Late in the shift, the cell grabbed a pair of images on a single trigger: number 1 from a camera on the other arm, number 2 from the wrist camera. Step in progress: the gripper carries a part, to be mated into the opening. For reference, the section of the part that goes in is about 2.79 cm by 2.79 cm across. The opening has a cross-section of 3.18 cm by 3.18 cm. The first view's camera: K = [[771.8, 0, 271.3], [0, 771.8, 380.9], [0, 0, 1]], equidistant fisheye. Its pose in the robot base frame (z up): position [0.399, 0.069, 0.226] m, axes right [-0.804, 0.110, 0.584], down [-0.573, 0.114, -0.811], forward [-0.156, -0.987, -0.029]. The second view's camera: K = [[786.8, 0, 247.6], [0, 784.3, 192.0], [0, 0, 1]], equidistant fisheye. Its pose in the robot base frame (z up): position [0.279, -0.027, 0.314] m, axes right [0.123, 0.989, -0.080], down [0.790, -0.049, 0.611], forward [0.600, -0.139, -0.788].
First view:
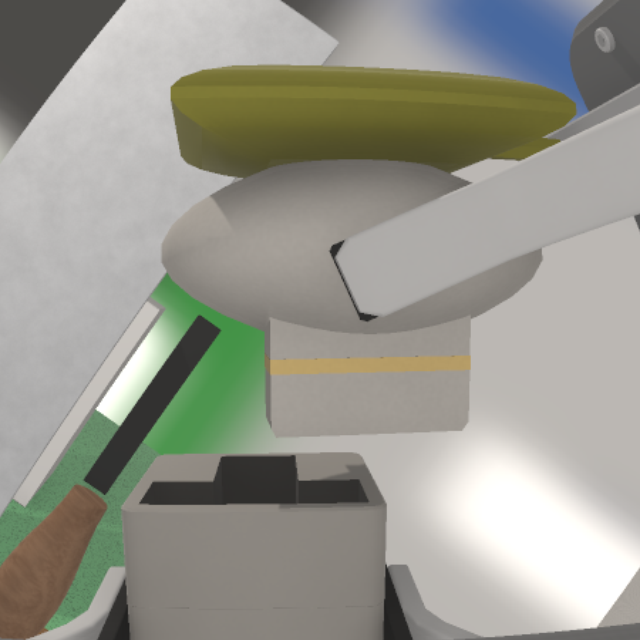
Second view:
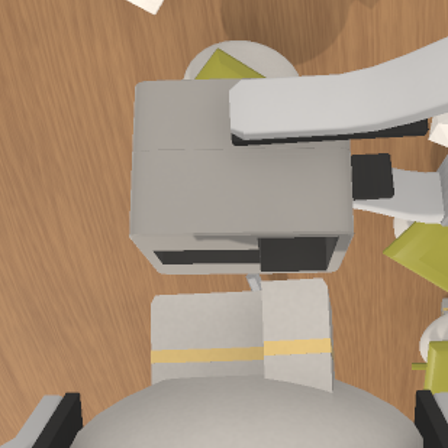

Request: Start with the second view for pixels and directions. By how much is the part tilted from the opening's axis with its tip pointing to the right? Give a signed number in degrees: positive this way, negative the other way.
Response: -1
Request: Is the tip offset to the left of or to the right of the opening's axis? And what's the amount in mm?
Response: left, 0.4 mm
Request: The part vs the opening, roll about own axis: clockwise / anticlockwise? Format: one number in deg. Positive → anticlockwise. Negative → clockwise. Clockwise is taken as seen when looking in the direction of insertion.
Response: 5
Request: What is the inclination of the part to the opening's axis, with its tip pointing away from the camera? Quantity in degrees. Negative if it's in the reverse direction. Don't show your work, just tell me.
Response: 0
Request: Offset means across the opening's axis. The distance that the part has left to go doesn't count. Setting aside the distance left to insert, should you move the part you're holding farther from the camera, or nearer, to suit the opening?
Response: Farther
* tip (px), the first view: [353, 417]
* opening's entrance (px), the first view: [256, 477]
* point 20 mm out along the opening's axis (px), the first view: [254, 349]
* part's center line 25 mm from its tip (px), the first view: [352, 254]
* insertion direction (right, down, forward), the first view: [0.01, 0.99, 0.11]
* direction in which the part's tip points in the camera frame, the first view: [0.01, 0.99, 0.14]
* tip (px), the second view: [242, 295]
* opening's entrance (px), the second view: [244, 256]
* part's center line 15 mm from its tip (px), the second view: [245, 388]
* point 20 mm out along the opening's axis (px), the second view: [245, 366]
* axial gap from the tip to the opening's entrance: 9.3 mm
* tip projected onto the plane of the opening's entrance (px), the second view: [242, 239]
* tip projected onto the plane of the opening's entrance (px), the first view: [353, 475]
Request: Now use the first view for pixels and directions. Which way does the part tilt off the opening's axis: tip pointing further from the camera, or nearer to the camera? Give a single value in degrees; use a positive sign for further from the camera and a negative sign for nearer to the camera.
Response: 1
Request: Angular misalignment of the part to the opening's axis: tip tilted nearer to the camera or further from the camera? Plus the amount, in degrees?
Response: further, 1 degree
